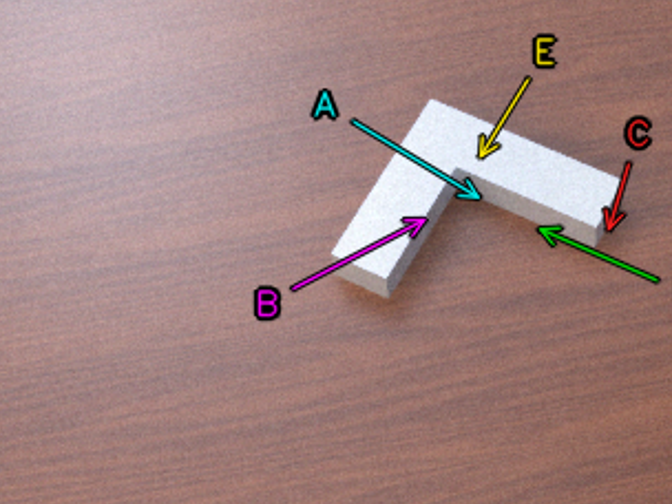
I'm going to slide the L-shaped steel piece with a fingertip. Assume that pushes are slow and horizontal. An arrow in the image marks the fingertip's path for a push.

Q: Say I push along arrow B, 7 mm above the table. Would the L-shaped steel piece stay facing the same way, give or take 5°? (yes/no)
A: yes
